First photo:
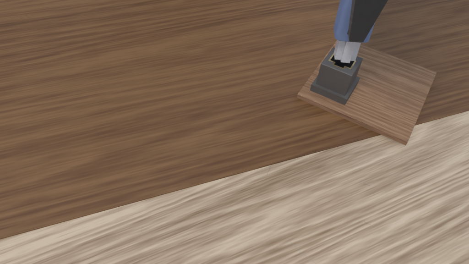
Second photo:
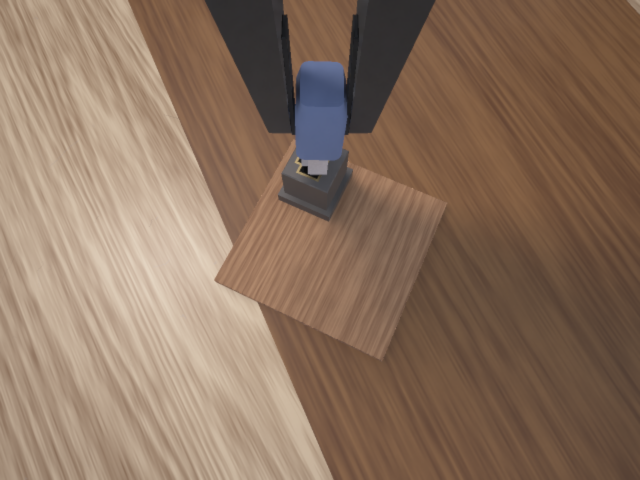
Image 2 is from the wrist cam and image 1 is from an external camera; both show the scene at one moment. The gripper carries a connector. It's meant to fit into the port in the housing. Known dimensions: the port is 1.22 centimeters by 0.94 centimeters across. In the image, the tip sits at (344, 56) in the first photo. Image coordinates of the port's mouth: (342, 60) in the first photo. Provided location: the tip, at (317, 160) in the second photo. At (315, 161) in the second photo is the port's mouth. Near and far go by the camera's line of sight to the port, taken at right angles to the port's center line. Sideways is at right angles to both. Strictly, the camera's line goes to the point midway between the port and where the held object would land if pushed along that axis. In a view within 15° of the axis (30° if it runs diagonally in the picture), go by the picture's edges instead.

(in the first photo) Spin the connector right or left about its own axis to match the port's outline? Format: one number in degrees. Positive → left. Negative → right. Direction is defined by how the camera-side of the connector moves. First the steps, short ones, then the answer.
Across its tip, its midline runs from (334, 56) to (354, 57)
Matched to the port, that would run from (334, 53) to (354, 60)
So it's rolled about 25° right
Answer: 25
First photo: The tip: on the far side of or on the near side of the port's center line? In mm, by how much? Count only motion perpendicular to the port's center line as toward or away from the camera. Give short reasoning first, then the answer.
The first photo: tip at (344, 56), port at (342, 60)
The second photo: tip at (317, 160), port at (315, 161)
Let g be the gap along the axis, d the offset away from the first photo's camera, and s the offset to the right in the first photo
s ≈ 0.5 mm
In the first photo it looks 2.3 mm out along the axis: 0.79 g + 0.61 d = 2.3
In the second photo it looks 0.7 mm across the axis (right is positive): 0.96 d - 0.27 s = 0.7
Solving: g = 2.2 mm, d = 0.9 mm
Answer: far side, 0.9 mm
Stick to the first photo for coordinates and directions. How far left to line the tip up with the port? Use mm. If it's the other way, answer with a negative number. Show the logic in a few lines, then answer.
Tip at (344, 56), port at (342, 60)
Gap along the axis ≈ 2.2 mm
Pushed straight in, it lands at (343, 59)
Its miss has a component of 0.8 px right
Scale that way ≈ 1.77 px/mm
Offset = 0.8 / 1.77 = 0.5 mm
Answer: 0.5
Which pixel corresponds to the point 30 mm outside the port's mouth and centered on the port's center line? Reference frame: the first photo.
(356, 15)
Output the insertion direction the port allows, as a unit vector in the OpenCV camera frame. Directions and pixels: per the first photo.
[-0.04, 0.64, 0.77]
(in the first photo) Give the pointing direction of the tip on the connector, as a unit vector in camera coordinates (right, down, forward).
[-0.03, 0.67, 0.75]
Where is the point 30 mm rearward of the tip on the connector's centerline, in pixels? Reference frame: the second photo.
(320, 106)
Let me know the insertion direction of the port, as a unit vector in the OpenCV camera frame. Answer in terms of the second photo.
[0.00, 0.33, 0.94]
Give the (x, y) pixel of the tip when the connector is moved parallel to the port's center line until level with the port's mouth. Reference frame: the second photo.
(317, 163)
